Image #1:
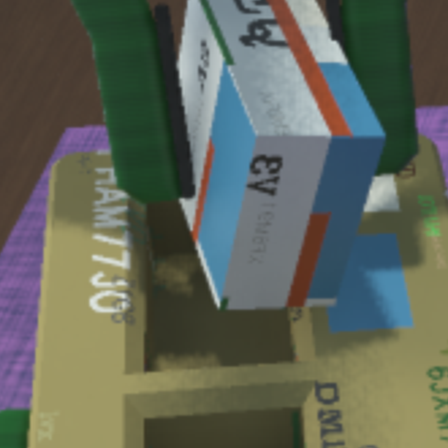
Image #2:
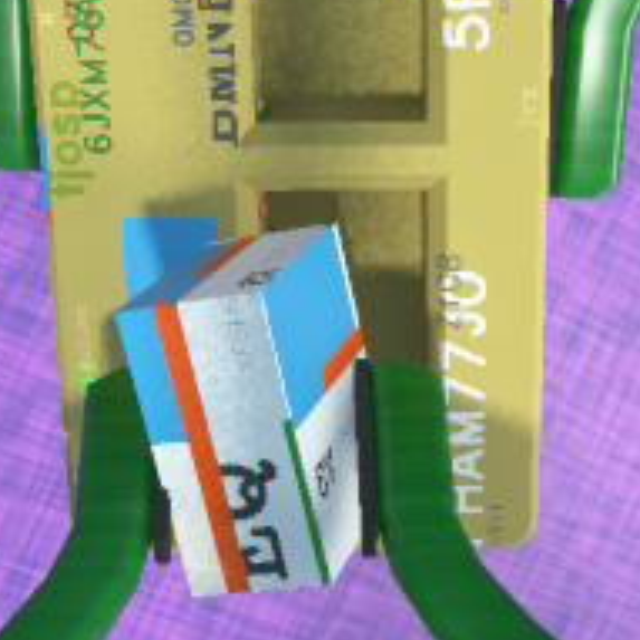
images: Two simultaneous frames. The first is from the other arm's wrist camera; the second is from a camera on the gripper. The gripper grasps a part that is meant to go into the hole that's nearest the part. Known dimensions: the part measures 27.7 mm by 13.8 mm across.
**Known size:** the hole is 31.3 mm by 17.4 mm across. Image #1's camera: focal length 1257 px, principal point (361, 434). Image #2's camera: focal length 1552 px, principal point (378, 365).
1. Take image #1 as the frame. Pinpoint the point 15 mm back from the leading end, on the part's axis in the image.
(269, 122)

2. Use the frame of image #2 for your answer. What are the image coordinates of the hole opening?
(343, 340)

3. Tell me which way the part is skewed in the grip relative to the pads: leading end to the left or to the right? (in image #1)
left

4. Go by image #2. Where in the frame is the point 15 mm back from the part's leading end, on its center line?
(255, 415)

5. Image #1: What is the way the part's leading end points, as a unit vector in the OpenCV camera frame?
[-0.24, 0.65, 0.72]

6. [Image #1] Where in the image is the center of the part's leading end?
(246, 227)

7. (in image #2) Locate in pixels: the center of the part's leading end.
(302, 363)

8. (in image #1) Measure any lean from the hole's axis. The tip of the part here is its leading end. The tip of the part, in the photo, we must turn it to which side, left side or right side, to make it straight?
right

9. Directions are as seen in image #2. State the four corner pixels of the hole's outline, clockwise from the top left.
(255, 194), (427, 193), (426, 478), (265, 478)

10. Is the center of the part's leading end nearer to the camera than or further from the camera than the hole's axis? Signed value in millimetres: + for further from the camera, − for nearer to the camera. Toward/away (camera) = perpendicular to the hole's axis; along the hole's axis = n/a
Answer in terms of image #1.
+1

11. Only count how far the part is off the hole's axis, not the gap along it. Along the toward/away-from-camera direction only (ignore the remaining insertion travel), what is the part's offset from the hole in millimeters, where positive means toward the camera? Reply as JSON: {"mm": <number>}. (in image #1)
{"mm": -1}

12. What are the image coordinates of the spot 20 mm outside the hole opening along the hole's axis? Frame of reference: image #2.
(335, 410)

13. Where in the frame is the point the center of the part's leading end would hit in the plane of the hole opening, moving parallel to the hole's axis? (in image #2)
(305, 349)

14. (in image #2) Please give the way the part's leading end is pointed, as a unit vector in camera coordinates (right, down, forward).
[0.25, -0.33, 0.91]

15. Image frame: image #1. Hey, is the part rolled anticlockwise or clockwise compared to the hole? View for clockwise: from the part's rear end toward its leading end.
anticlockwise

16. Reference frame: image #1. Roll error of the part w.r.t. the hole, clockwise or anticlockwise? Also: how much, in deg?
12.0° anticlockwise

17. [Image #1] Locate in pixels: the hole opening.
(215, 262)

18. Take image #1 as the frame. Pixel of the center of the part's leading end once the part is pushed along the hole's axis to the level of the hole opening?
(248, 255)

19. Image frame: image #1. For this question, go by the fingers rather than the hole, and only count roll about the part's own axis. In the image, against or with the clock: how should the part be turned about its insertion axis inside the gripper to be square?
with the clock

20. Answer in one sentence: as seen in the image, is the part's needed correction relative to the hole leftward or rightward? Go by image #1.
Its needed correction is leftward.

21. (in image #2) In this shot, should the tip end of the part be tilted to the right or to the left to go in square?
It should be tilted to the left.

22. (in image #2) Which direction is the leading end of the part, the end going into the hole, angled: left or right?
right
